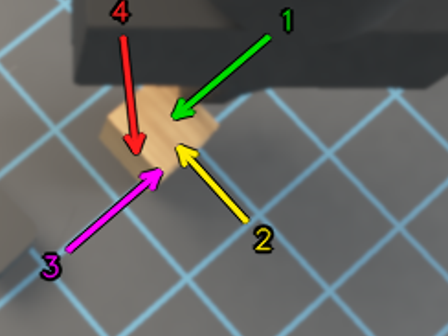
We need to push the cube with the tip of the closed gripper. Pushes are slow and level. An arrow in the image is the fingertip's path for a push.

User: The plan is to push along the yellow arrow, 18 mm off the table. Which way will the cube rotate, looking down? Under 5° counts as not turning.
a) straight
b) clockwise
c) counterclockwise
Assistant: a
